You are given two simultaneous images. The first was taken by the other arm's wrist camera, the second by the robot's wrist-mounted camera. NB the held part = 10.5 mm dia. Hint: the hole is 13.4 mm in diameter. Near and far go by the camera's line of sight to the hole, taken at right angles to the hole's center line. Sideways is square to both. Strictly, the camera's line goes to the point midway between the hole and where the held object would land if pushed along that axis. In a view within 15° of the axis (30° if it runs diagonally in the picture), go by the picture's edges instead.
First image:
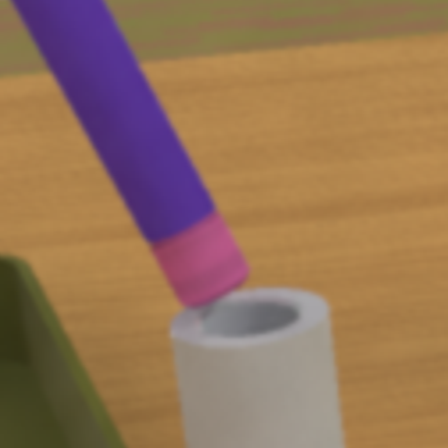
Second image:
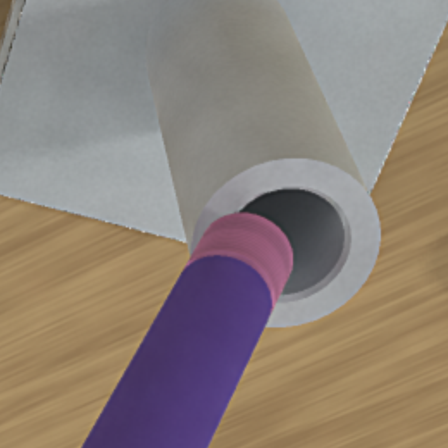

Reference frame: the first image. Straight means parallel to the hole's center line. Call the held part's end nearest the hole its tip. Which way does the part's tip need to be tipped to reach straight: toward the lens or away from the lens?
Away from the lens, by 8°.

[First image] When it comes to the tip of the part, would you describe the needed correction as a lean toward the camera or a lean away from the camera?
Away

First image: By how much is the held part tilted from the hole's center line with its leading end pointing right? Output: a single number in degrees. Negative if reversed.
+21

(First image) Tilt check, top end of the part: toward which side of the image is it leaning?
Left

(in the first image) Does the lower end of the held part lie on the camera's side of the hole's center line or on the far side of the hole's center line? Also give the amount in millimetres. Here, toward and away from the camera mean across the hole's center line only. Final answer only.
3.0 mm to the far side

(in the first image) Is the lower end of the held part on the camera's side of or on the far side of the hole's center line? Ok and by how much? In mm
3.0 mm to the far side
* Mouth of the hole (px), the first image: (249, 316)
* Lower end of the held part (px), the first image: (218, 292)
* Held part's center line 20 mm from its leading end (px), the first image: (147, 163)
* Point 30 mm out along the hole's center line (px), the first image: (222, 104)
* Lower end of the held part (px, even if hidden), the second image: (248, 250)
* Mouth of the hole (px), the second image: (285, 245)
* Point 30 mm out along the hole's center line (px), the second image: (332, 383)
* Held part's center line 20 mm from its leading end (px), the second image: (199, 344)
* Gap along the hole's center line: 2.9 mm
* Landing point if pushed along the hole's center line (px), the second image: (244, 239)
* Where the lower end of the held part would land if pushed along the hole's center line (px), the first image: (221, 312)
